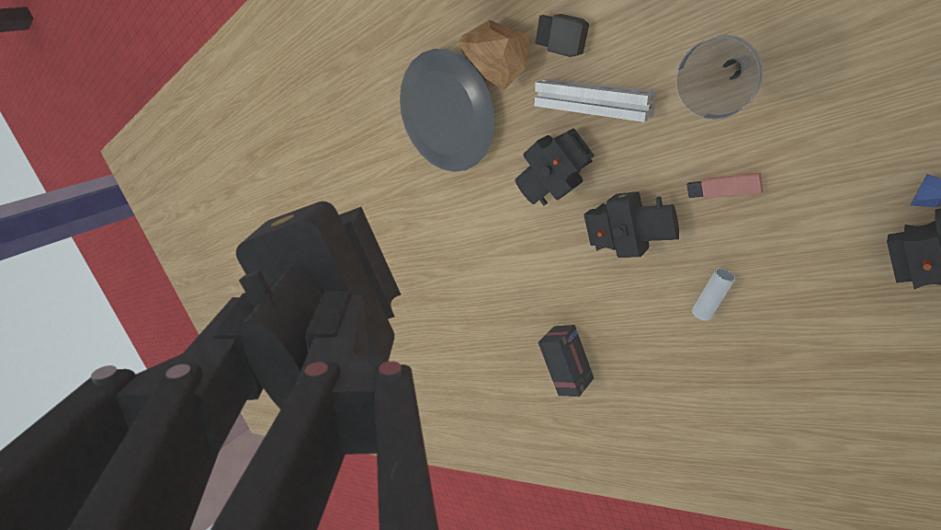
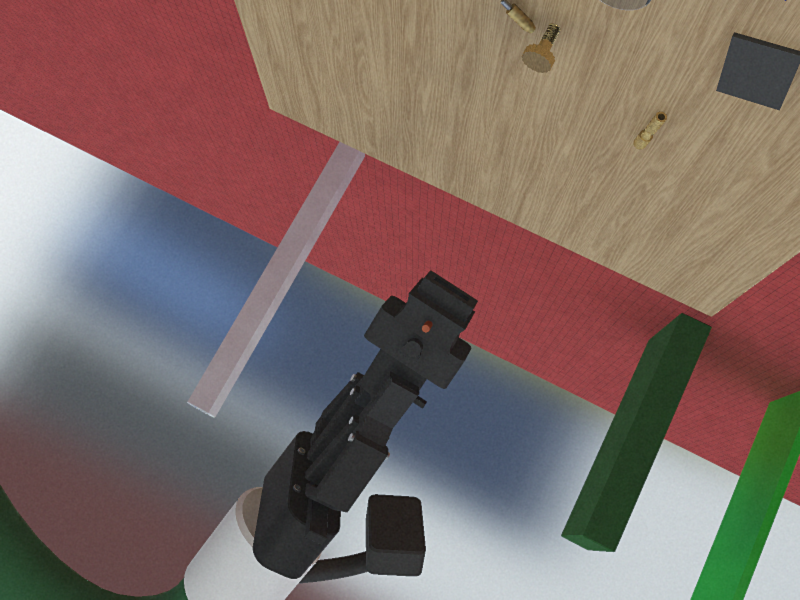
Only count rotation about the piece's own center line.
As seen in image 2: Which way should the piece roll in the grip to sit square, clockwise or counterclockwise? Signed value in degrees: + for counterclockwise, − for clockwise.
19.4
